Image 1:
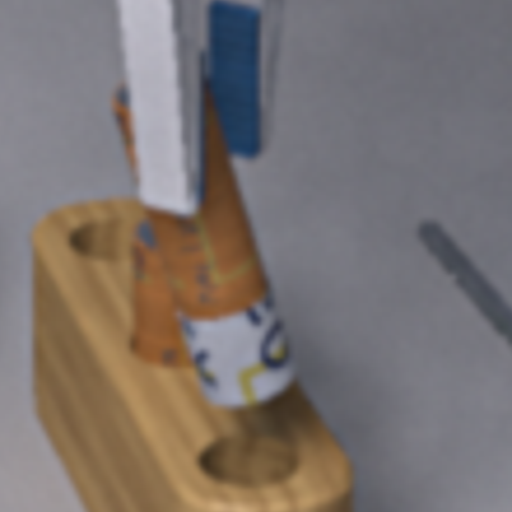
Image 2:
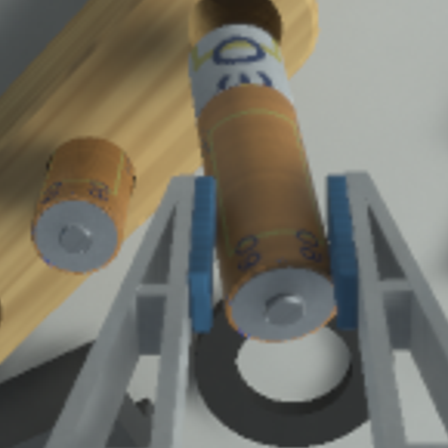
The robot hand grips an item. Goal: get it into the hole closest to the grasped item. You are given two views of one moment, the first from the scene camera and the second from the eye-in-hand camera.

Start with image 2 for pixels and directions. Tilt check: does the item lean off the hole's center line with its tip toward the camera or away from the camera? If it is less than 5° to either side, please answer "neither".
Toward

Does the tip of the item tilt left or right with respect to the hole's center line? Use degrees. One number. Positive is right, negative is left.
-7.8

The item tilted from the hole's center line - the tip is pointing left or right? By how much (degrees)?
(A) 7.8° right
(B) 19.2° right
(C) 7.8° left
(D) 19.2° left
C

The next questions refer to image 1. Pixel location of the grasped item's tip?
(249, 381)

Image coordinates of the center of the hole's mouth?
(248, 461)

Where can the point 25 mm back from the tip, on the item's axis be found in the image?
(203, 235)

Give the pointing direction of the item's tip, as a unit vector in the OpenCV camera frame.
[0.29, 0.92, 0.27]

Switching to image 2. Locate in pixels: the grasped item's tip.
(234, 62)

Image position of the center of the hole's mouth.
(235, 29)

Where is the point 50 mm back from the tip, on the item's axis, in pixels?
(283, 305)

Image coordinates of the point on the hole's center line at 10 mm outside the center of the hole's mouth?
(234, 53)

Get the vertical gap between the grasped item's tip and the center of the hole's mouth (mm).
14 mm

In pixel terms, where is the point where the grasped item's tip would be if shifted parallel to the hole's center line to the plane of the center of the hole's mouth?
(235, 29)

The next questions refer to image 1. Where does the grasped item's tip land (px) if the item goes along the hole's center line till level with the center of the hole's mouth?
(248, 461)
